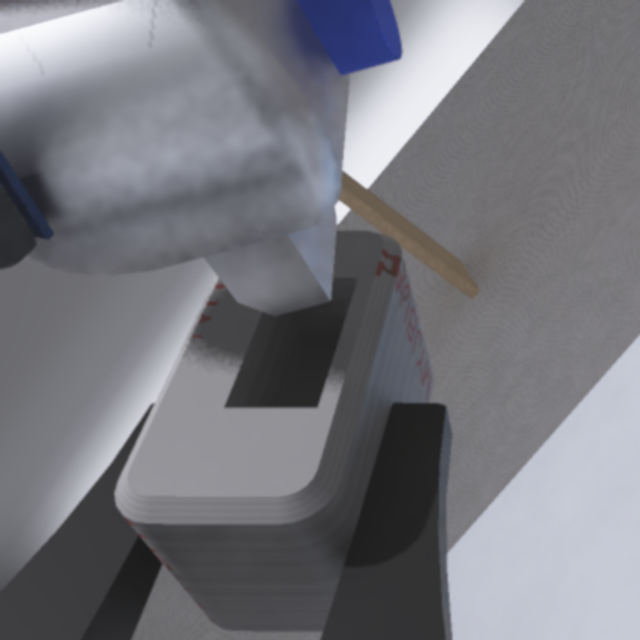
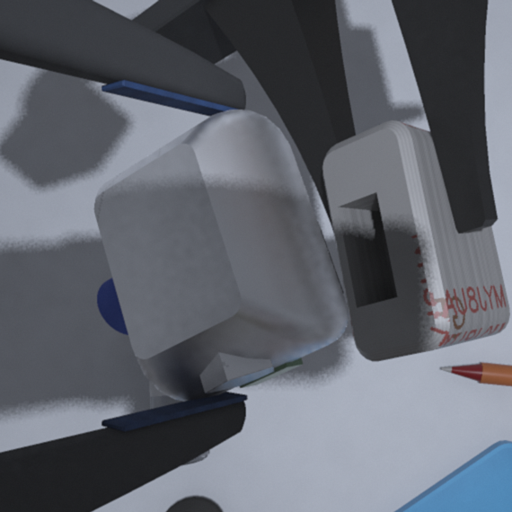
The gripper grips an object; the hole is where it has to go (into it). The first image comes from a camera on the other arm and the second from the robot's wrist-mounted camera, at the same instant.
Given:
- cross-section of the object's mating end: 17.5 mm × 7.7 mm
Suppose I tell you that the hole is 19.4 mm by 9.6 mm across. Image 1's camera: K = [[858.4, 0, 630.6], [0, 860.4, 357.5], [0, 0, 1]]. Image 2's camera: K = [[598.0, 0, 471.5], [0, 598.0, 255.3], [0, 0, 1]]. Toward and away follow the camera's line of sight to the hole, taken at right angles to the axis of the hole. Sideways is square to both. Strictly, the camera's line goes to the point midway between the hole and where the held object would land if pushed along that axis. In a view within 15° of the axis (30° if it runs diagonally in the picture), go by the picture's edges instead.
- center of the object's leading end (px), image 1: (307, 265)
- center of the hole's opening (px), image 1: (295, 338)
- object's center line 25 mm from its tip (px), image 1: (164, 43)
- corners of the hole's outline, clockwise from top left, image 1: (276, 277), (358, 277), (317, 408), (223, 407)
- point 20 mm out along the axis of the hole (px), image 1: (233, 190)
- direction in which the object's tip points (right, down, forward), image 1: [0.19, 0.64, 0.74]
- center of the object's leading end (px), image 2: (317, 264)
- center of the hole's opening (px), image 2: (366, 250)
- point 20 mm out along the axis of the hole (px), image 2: (282, 249)
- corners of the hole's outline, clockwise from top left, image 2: (337, 206), (376, 192), (397, 297), (356, 307)
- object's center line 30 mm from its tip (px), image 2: (180, 252)
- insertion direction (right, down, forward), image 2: [0.49, 0.00, 0.87]
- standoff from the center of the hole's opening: 9.3 mm
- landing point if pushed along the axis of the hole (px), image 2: (353, 263)
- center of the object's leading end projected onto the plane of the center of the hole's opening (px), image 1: (330, 327)
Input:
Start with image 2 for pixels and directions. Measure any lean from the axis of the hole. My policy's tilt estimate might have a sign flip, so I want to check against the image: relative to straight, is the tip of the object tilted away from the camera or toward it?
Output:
The tip is tilted away from the camera.
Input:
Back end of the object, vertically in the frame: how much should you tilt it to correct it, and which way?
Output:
3°, down
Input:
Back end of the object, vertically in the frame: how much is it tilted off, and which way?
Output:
3°, up
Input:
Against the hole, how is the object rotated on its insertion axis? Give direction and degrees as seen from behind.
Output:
Anticlockwise 11°
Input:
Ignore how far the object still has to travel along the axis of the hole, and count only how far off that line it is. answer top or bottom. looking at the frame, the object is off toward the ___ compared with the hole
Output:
bottom
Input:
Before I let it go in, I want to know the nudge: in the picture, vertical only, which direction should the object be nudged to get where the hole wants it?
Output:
Up
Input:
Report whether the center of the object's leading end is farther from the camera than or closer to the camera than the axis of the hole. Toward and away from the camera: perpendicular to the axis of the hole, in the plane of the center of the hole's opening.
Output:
farther
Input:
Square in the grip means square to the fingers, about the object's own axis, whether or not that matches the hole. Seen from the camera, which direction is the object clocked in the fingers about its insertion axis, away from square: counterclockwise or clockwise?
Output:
counterclockwise
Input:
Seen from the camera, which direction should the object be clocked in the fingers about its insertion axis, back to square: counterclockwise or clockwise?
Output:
clockwise
